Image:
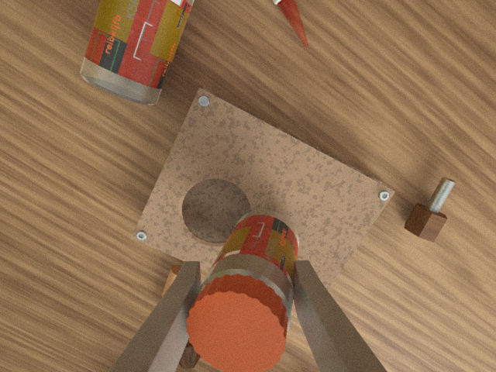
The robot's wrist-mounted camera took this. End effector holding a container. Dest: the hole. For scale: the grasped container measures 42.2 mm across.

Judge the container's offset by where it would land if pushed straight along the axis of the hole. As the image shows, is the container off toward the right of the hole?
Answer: Yes
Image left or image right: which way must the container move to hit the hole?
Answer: Image left
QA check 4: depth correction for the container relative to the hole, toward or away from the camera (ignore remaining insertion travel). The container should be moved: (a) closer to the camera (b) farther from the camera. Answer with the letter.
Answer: a
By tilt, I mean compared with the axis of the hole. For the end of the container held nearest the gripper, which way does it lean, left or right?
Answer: left
